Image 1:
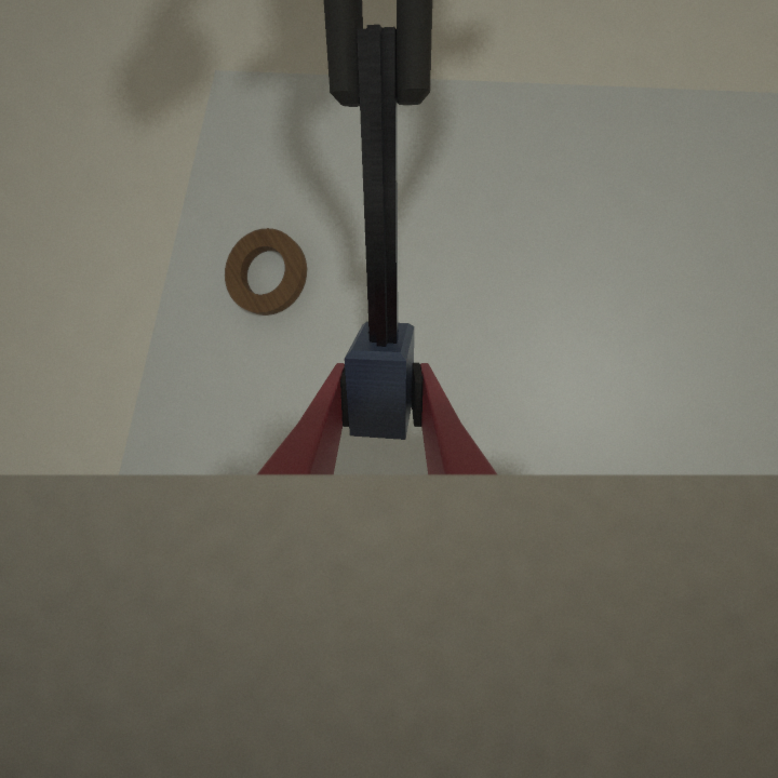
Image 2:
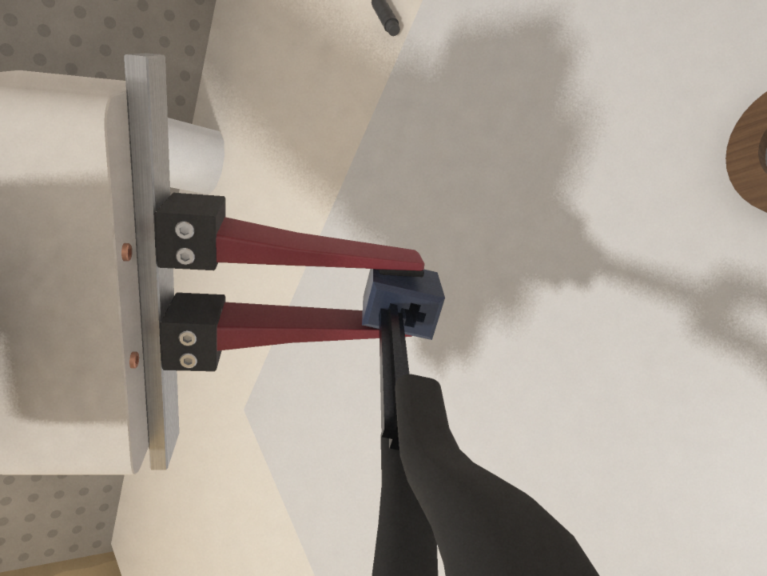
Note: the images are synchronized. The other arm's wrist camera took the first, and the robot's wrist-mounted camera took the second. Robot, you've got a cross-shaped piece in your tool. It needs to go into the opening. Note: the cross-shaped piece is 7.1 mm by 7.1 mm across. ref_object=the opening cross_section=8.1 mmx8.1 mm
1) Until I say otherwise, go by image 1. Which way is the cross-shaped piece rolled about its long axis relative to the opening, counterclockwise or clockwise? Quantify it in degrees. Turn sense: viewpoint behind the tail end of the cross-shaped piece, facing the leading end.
Clockwise, 1°
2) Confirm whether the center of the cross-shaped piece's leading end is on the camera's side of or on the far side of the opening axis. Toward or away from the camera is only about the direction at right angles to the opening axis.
Camera's side
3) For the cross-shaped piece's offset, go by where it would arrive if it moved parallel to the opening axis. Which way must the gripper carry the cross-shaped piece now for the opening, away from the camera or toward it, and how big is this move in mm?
Away from the camera, 6.9 mm.
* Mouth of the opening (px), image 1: (383, 331)
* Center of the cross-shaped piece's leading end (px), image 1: (383, 341)
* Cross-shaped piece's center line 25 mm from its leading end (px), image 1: (381, 239)
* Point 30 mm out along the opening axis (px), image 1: (380, 213)
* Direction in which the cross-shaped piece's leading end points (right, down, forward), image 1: [0.01, 0.87, 0.49]
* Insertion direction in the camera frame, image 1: [0.01, 0.87, 0.49]
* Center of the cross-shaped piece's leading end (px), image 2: (390, 314)
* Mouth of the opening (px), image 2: (412, 315)
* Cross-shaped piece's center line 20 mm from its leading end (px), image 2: (392, 343)
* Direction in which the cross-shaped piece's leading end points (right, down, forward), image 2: [-0.02, -0.37, 0.93]
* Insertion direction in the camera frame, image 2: [-0.02, -0.37, 0.93]
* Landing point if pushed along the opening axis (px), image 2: (390, 313)
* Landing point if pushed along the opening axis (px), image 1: (383, 341)
